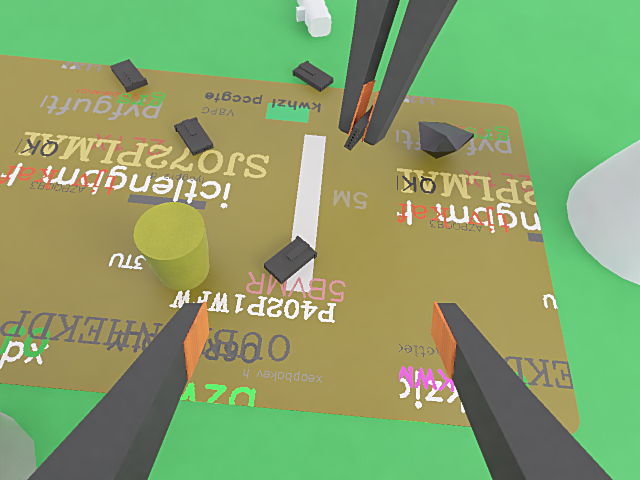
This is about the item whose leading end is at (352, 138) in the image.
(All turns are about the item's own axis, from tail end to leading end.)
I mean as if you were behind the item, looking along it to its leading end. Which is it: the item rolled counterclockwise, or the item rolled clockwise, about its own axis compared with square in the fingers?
counterclockwise
